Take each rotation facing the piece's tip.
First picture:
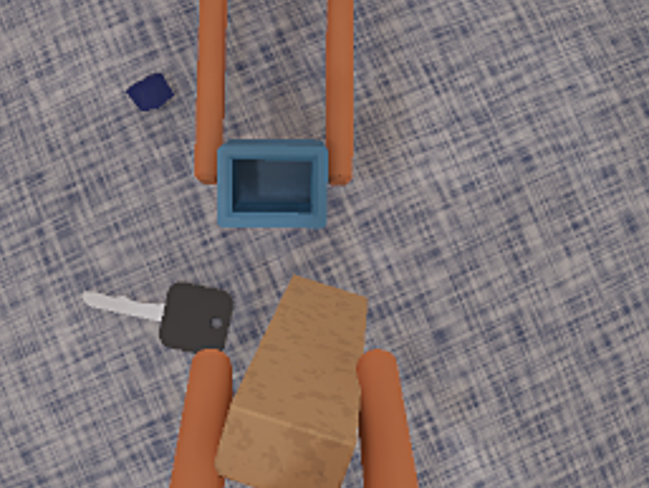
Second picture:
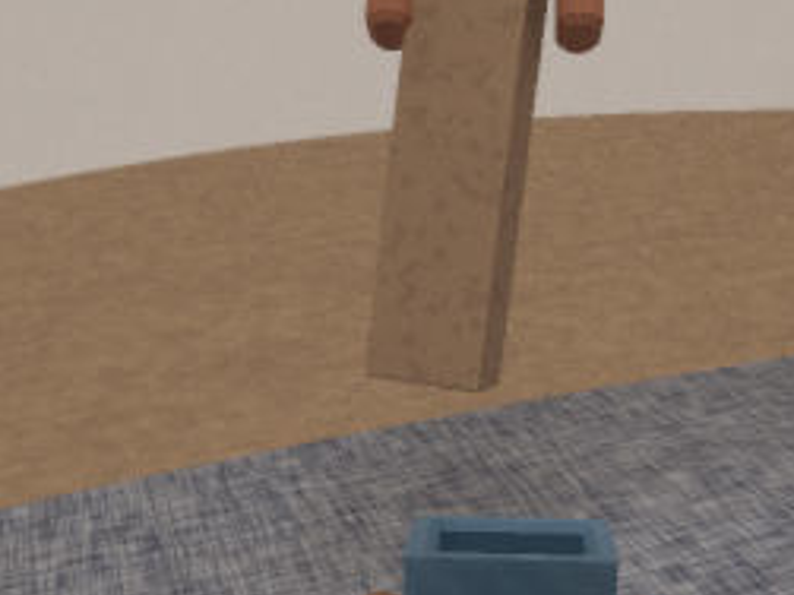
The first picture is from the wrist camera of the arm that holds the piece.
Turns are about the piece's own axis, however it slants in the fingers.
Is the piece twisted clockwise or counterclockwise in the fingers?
Counterclockwise
